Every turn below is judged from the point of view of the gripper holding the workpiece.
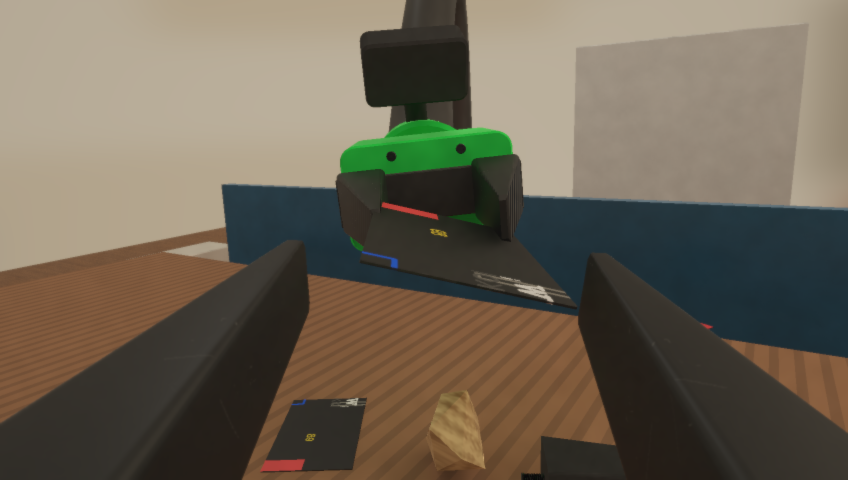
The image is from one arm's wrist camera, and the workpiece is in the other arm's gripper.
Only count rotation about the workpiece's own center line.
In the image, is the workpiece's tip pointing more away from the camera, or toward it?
Toward
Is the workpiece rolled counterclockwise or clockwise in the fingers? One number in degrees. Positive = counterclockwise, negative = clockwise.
19
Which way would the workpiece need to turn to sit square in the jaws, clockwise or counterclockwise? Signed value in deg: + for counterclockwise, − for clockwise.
-19
